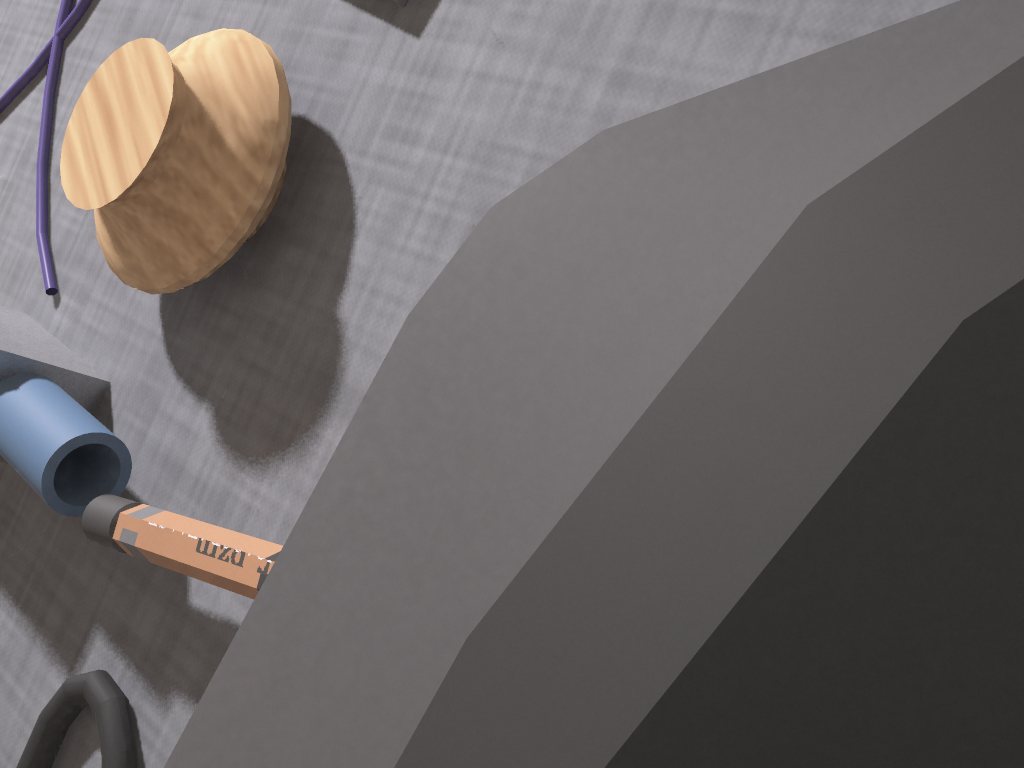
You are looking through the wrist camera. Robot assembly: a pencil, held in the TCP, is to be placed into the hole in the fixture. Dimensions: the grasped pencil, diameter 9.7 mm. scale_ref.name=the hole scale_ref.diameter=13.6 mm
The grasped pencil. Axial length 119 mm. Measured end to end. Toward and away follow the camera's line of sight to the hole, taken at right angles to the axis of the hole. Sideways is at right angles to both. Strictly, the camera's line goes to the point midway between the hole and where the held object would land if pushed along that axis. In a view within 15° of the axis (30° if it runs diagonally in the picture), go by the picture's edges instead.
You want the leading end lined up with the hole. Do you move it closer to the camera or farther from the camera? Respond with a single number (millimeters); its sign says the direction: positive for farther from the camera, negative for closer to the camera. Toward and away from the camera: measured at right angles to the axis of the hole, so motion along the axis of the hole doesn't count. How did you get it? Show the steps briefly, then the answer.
Leading end at (102, 518), hole at (87, 474)
Gap along the axis ≈ 8.3 mm
Pushed straight in, it lands at (84, 499)
Its miss has a component of 16.1 px farther from the camera
Scale that way ≈ 4.15 px/mm
Offset = 16.1 / 4.15 = 3.9 mm
So: -3.9
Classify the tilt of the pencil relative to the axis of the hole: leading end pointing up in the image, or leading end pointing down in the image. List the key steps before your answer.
Leading end at (102, 518)
30 mm back along its center line: (191, 547)
If it were straight, that would be at (176, 591)
The difference has a component of 42.2 px up in the image
At about 5.93 px/mm, that's 42.2 / 5.93 = 7.1 mm
Its tail end leans asin(7.1 / 30) = 14° that way, so its leading end points down in the image
So: down
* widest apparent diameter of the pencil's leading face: 41 px
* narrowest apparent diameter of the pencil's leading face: 35 px
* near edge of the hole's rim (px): (67, 454)
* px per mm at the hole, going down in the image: 5.3
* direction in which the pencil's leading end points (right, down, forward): [-0.76, -0.10, 0.64]
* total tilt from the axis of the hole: 16 deg
